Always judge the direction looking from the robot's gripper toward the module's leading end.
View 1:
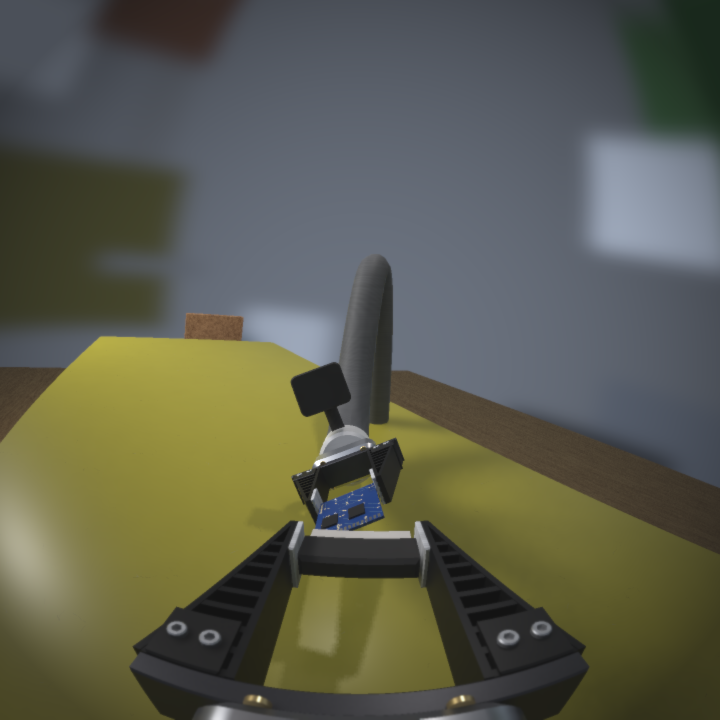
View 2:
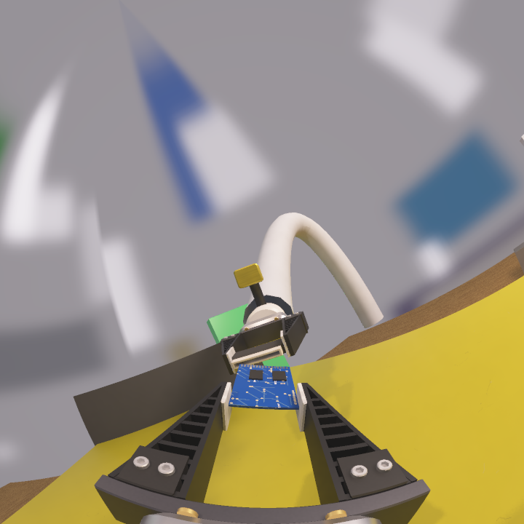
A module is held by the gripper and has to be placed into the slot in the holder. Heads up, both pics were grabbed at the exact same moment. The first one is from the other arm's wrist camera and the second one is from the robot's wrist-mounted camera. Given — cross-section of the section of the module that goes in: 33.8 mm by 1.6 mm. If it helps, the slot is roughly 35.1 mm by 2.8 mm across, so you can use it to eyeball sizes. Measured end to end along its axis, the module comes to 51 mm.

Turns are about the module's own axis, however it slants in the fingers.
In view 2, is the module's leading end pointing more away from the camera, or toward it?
away
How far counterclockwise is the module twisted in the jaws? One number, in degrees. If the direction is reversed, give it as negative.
-3
